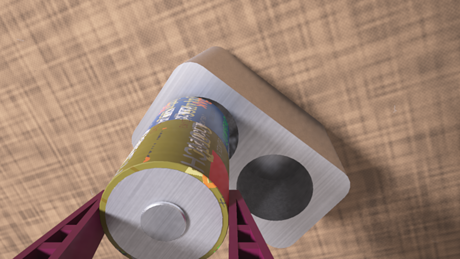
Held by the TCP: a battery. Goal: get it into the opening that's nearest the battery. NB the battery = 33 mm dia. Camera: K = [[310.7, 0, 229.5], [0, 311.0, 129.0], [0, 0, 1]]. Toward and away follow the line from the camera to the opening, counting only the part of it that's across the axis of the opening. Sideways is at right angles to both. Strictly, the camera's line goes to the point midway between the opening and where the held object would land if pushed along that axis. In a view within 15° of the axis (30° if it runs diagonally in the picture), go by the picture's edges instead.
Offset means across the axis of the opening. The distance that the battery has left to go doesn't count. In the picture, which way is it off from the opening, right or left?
left
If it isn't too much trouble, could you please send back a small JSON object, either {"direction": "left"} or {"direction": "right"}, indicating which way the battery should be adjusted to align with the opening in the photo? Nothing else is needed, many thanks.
{"direction": "right"}
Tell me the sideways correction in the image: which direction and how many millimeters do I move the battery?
Right, 3.3 mm
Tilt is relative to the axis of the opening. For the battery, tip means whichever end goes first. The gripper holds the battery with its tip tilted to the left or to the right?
The tip is tilted to the left.
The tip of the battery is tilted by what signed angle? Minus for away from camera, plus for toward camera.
-3.6°
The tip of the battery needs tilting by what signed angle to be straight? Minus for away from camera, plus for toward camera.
+3.6°
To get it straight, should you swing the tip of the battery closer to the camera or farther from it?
closer
